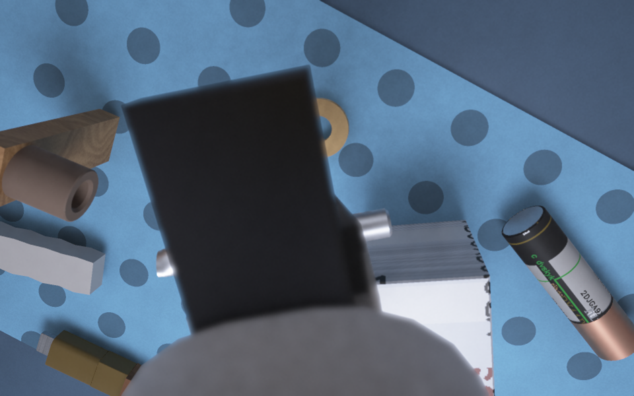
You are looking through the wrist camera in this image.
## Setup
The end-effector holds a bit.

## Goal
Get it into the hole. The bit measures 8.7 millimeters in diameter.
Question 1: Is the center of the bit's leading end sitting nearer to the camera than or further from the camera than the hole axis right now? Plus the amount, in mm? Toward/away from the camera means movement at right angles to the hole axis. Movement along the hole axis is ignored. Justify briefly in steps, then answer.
Leading end at [158, 263], hole at [82, 196]
Gap along the axis ≈ 31.9 mm
Pushed straight in, it lands at [63, 223]
Its miss has a component of 4.4 px nearer to the camera
Scale that way ≈ 1.42 px/mm
Offset = 4.4 / 1.42 = 3.1 mm
Answer: nearer, 3.1 mm
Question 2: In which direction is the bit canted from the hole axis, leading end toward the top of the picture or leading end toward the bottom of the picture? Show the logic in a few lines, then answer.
Leading end at [158, 263]
50 mm back along its center line: [319, 234]
If it were straight, that would be at [309, 327]
The difference has a component of 87.6 px toward the top of the picture
At about 3.34 px/mm, that's 87.6 / 3.34 = 26.2 mm
Its rear end leans asin(26.2 / 50) = 32° that way, so its leading end points toward the bottom of the picture
Answer: down
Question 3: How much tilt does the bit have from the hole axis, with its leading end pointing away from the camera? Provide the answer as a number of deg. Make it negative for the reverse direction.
10
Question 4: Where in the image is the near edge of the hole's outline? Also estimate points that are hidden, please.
[76, 193]
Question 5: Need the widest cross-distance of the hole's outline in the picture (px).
30 px
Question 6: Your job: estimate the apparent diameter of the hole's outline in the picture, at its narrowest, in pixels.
13 px
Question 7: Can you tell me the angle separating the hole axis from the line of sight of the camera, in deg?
66°
